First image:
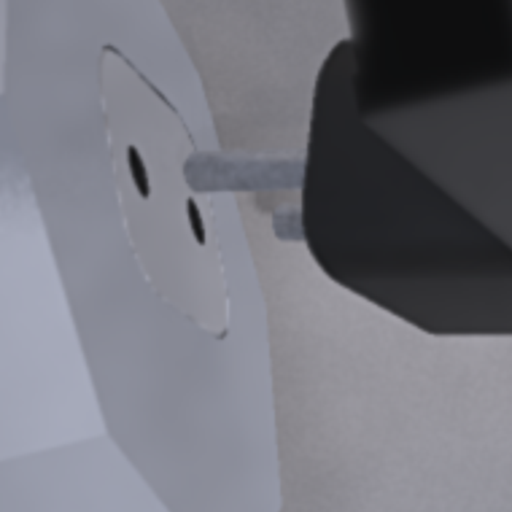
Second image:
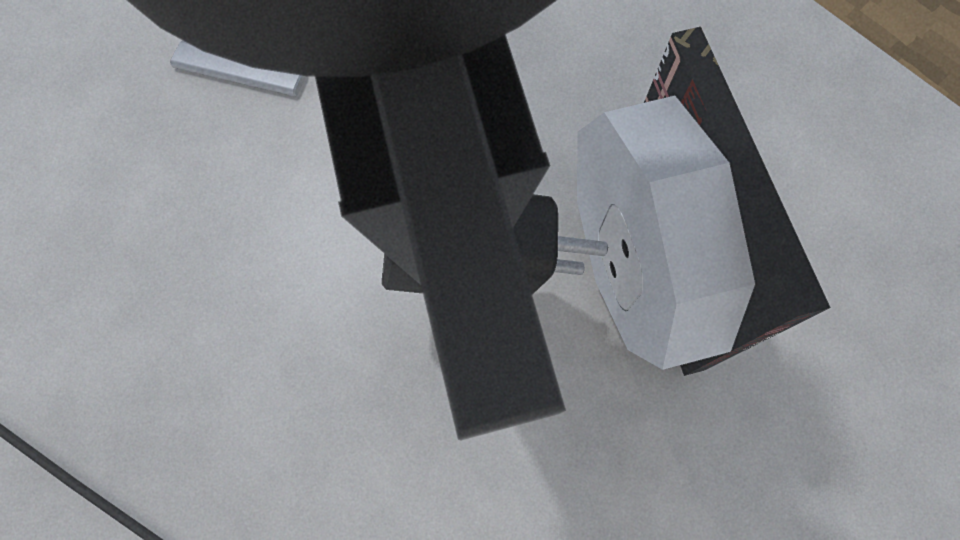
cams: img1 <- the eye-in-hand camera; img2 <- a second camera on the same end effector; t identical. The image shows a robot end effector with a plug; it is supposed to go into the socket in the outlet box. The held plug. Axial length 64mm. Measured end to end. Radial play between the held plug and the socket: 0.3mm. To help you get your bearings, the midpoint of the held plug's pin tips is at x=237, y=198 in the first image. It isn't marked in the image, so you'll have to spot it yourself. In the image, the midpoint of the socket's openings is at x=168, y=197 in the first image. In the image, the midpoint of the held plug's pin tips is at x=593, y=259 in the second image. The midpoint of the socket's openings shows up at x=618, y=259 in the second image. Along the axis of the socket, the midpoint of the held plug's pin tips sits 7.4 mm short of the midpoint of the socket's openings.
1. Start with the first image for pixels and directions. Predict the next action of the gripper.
Tilt the plug's tail end 11° up in the image and 18° away from the camera, pivoting on its tip. Roll it 2° counterclockwise, as seen from its tail end. Shift the plug 2 mm up in the image and 1 mm away from the camera. Then guide it straight in.
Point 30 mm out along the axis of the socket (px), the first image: x=433, y=132
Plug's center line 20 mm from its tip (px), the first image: x=405, y=194
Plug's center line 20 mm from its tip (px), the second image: x=531, y=252
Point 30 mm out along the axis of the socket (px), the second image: x=525, y=283
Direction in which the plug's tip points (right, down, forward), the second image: [0.98, 0.11, 0.18]
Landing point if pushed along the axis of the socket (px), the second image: x=616, y=253
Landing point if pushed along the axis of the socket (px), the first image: x=171, y=214

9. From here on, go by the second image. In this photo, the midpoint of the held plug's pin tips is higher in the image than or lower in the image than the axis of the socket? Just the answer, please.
Higher
